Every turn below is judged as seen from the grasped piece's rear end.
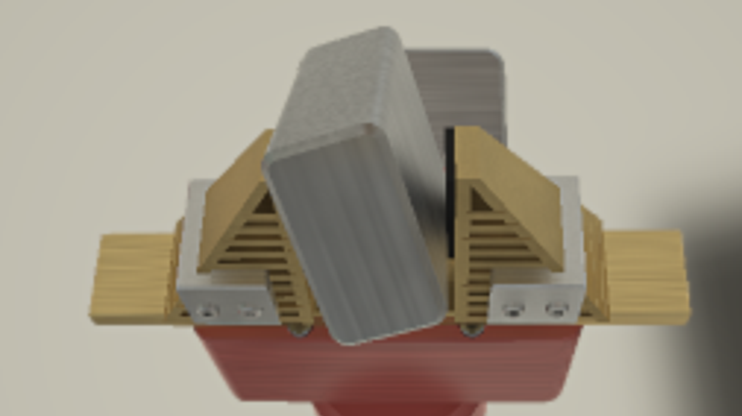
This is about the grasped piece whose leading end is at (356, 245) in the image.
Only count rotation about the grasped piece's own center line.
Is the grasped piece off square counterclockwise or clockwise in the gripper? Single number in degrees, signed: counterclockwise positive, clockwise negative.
-16

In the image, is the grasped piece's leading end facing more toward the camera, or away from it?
toward
